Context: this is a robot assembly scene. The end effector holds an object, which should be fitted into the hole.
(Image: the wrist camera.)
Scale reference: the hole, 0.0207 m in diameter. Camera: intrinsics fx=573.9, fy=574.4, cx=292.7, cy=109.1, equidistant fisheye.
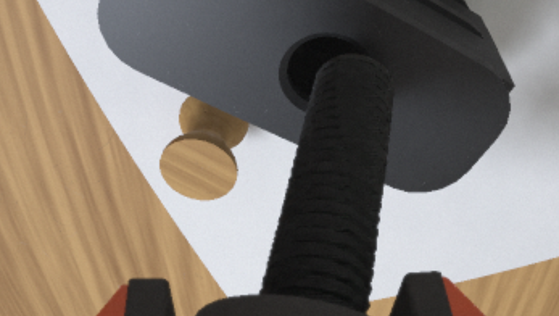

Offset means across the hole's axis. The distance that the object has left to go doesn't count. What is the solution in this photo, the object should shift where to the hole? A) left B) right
A
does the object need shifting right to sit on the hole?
no
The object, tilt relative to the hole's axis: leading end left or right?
right
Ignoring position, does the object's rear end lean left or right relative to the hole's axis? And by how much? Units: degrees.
7° left
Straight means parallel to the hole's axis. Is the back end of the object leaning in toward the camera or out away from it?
away
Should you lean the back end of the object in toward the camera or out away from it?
toward
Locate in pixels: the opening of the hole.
[327, 76]
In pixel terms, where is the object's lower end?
[354, 84]
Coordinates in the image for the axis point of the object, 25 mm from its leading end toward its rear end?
[341, 156]
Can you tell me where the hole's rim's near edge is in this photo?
[326, 40]
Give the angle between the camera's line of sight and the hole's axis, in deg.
31
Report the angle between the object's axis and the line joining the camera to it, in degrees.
39
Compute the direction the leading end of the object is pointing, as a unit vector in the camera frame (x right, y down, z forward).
[0.19, -0.65, 0.73]
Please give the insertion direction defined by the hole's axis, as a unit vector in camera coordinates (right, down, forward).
[0.07, -0.56, 0.83]
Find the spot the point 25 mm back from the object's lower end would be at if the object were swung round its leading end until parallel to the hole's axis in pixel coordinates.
[357, 145]
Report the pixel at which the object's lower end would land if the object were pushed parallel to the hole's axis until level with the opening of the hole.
[354, 77]
